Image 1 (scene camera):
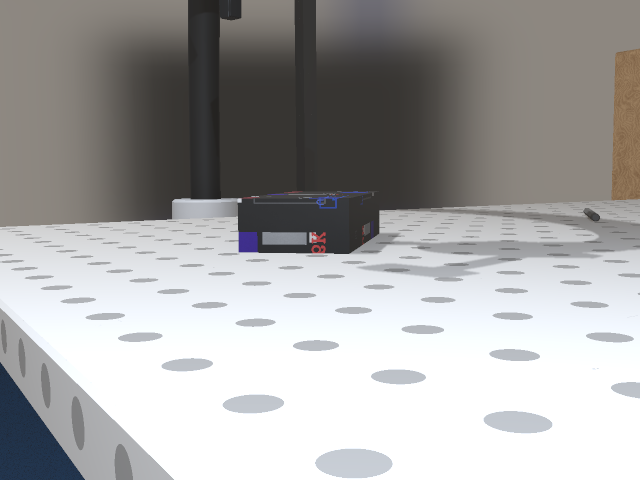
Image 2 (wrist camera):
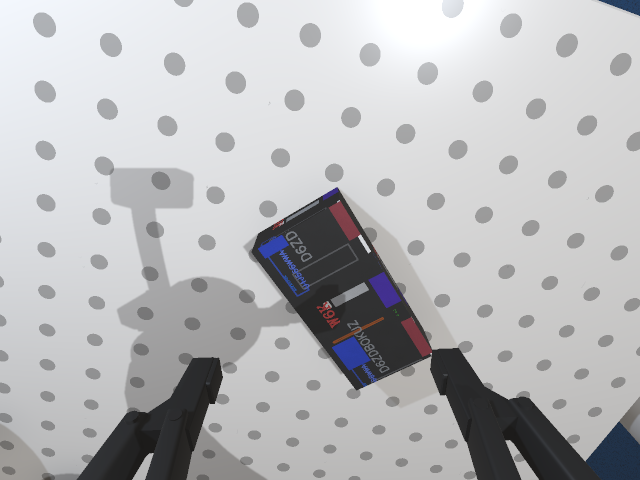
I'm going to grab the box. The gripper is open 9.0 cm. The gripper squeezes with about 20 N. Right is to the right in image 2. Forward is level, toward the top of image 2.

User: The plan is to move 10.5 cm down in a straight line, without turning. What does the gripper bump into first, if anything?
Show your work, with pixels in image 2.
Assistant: Path of the gripper's tip: (326, 363) to (321, 255)
Height above the table: 17.0 cm to 6.5 cm
Nothing is in the way.
Answer: Nothing
